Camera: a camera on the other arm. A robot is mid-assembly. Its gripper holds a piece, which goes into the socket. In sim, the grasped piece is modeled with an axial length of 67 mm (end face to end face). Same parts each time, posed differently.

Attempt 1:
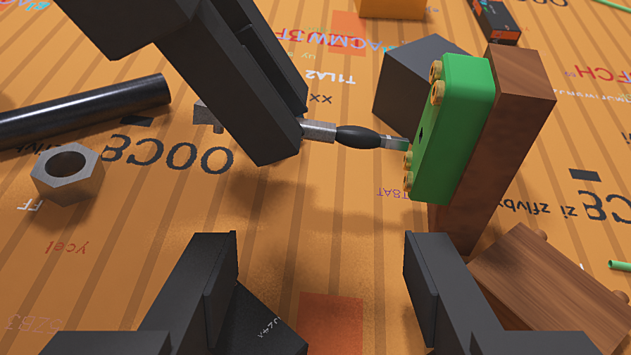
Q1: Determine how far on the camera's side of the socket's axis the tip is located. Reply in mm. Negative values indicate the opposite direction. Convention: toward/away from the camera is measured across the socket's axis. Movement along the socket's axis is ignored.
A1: -3.2
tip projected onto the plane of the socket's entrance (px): [416, 146]
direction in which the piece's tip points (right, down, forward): [0.99, 0.15, 0.06]

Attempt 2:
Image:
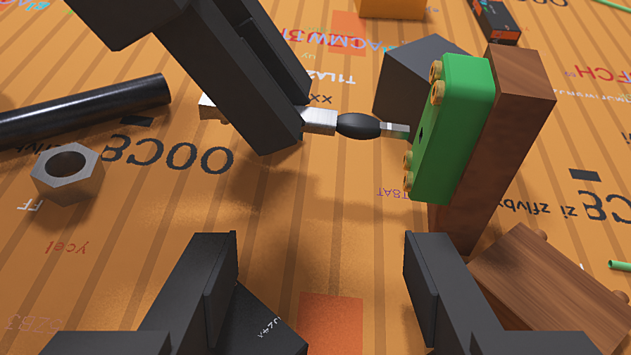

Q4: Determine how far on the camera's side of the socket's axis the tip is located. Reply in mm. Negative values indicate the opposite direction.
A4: -6.0
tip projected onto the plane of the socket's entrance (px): [417, 134]
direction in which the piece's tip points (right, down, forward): [0.99, 0.13, 0.01]

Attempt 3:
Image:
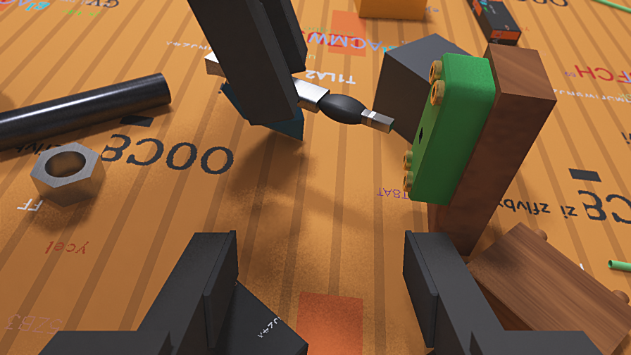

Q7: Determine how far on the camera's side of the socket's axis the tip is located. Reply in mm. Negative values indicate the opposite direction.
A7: 5.3
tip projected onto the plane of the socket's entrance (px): [424, 131]
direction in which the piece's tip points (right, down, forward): [0.87, 0.37, -0.32]

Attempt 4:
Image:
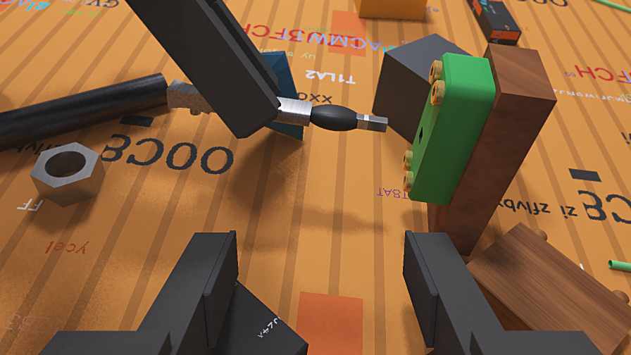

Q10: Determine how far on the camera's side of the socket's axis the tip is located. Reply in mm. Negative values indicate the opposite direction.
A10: 1.3
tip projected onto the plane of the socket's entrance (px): [422, 130]
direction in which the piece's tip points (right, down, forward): [0.99, 0.15, -0.01]

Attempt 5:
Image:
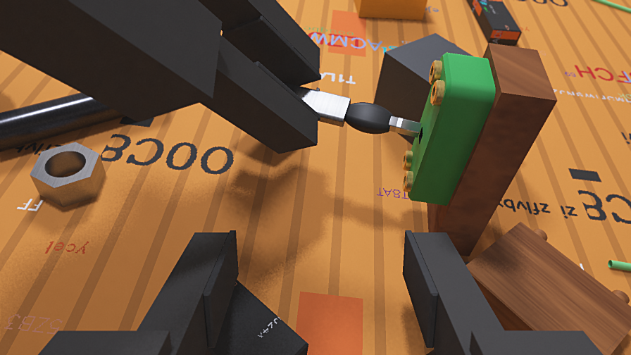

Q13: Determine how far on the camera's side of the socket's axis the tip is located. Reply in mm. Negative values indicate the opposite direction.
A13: -0.4
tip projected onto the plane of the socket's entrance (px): [421, 130]
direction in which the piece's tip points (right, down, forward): [0.95, 0.26, -0.15]
